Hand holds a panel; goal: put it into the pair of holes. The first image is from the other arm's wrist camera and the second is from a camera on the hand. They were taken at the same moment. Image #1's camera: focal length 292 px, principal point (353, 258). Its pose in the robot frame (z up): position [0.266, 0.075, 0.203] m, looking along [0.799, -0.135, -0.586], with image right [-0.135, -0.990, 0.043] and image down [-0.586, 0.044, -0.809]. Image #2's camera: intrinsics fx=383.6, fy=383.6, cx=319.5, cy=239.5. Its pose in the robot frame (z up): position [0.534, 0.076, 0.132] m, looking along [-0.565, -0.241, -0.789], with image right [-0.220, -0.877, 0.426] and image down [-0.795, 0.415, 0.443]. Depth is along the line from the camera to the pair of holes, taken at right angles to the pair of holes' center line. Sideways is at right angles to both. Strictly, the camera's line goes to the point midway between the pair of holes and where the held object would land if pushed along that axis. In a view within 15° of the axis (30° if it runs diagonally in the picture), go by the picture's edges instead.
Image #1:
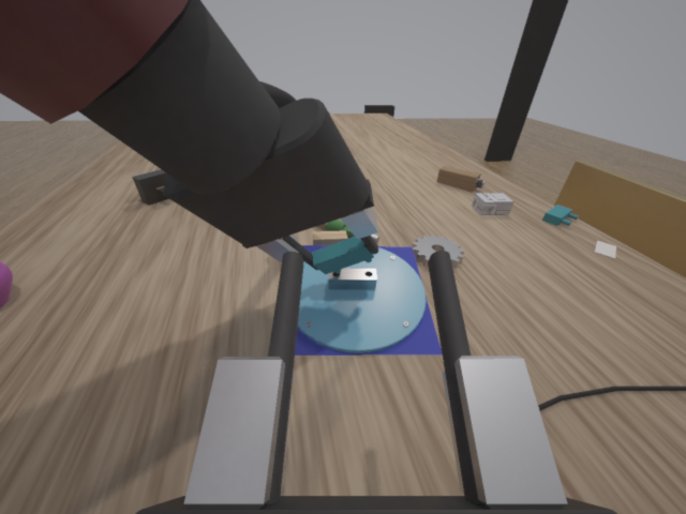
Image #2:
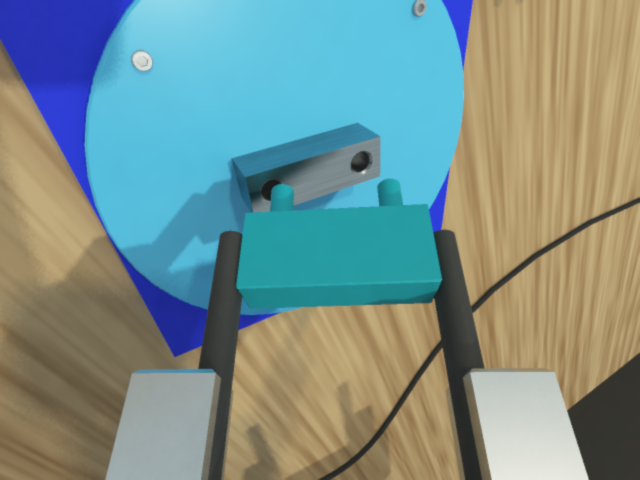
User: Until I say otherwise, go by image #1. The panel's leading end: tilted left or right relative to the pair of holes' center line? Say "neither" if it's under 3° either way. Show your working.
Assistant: Leading end at (353, 265)
30 mm back along its center line: (339, 251)
If it were straight, that would be at (355, 240)
The difference has a component of 14.4 px left
At about 1.16 px/mm, that's 14.4 / 1.16 = 12.4 mm
Its rear end leans asin(12.4 / 30) = 24° that way, so its leading end points right
=> Right

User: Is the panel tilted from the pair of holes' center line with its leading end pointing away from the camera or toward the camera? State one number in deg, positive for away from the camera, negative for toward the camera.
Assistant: 24

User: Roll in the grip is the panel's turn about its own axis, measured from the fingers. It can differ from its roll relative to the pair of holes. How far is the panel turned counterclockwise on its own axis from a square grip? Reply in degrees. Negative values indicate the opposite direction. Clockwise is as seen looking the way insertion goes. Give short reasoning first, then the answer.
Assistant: Across its leading end, its midline runs from (335, 271) to (372, 258)
Square in the fingers, that would run from (335, 270) to (372, 260)
So it's rolled about 4° counterclockwise
=> 4

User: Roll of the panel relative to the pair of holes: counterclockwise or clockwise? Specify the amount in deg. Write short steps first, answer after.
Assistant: Across its leading end, its midline runs from (335, 271) to (372, 258)
Matched to the pair of holes, that would run from (335, 270) to (372, 260)
So it's rolled about 4° counterclockwise
=> Counterclockwise, 4°

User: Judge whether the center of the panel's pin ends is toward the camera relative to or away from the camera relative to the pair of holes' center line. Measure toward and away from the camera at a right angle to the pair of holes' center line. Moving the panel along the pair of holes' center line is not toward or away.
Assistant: Away

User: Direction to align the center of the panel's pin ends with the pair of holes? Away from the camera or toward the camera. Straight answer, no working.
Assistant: Toward
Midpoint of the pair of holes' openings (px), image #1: (352, 273)
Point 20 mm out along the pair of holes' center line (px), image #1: (353, 258)
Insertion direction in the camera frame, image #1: [-0.05, 0.74, 0.67]
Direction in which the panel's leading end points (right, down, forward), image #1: [0.39, 0.40, 0.83]
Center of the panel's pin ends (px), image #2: (335, 187)
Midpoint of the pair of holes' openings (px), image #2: (318, 176)
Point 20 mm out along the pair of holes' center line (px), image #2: (350, 206)
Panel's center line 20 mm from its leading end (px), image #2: (336, 245)
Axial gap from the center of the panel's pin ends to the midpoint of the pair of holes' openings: 10.2 mm
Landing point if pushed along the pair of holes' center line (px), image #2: (320, 173)
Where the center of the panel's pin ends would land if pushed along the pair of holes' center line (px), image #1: (353, 273)
